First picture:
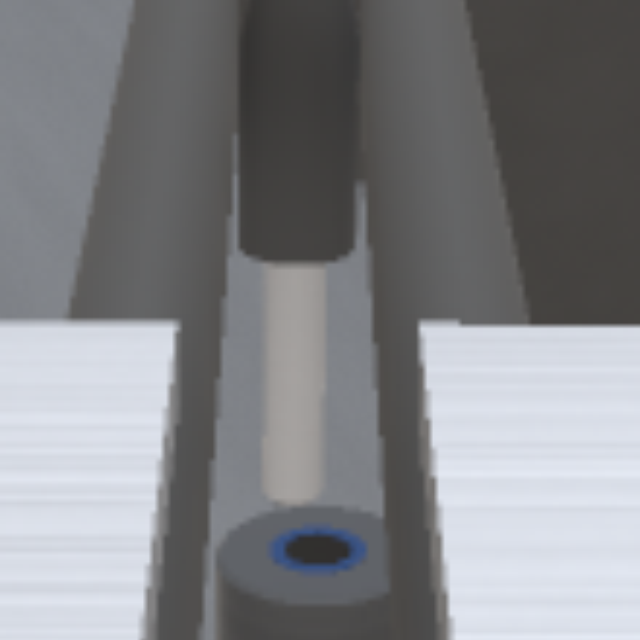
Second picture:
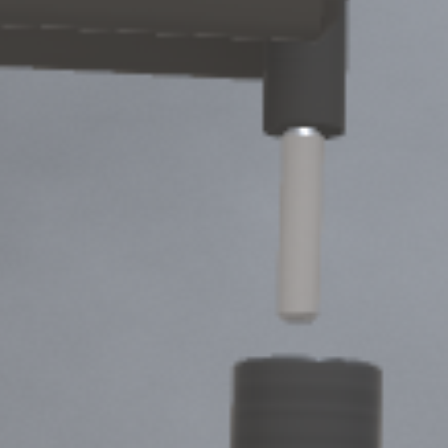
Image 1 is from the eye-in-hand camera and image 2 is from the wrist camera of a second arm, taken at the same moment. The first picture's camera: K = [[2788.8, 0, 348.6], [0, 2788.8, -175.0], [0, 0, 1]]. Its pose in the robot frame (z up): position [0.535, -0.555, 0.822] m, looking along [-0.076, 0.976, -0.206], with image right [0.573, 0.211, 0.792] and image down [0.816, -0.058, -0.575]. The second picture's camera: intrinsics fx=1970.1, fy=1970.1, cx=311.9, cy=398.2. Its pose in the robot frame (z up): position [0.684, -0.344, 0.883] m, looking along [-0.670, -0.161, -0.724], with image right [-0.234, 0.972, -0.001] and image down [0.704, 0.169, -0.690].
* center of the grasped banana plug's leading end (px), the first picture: (292, 497)
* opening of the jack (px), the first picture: (318, 550)
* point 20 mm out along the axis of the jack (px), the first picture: (319, 271)
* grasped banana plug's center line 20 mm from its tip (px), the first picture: (297, 214)
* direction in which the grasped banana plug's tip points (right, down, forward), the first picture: [-0.02, 0.98, 0.22]
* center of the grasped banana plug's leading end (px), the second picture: (297, 321)
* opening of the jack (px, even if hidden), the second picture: (307, 365)
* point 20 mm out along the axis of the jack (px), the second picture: (314, 152)
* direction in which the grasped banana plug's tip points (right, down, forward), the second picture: [-0.03, 1.00, -0.09]
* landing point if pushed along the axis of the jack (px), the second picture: (296, 366)
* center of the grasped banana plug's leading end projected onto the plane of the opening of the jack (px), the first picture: (292, 556)

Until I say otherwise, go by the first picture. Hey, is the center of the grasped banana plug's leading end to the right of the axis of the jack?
no

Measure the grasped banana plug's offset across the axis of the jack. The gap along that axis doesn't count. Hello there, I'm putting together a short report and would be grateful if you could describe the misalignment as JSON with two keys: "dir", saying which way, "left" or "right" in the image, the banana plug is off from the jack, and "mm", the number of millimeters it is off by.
{"dir": "left", "mm": 1.7}

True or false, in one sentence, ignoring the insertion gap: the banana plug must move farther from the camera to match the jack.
True, it must move farther from the camera.

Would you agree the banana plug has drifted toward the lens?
Yes
